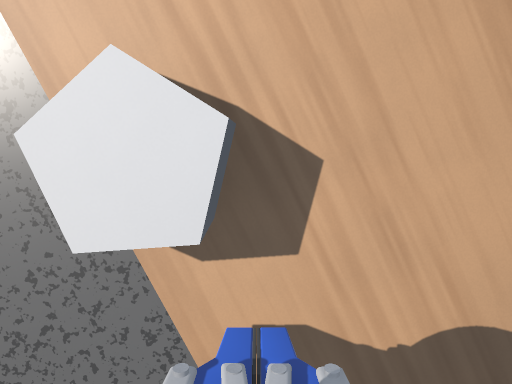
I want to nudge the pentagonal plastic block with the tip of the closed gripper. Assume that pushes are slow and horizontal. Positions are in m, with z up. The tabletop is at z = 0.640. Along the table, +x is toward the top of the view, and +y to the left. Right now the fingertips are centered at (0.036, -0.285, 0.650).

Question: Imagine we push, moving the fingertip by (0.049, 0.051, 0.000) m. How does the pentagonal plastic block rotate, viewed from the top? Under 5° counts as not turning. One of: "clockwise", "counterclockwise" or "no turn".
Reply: clockwise
